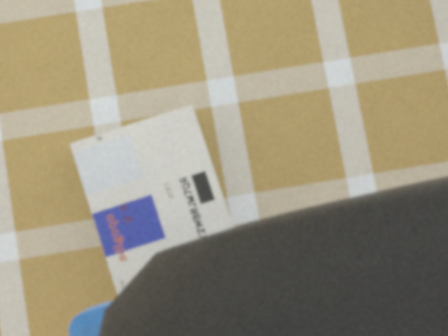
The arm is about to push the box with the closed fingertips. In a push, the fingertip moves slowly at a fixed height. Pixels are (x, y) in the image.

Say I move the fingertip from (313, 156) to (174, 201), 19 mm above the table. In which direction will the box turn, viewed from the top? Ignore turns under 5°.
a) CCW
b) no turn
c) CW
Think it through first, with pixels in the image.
In the image, it goes mostly left.
The center of mass is at (157, 207).
The push's line passes through the center of mass.
Pushing left, through the center of mass, slides it with almost no turn.
Answer: b
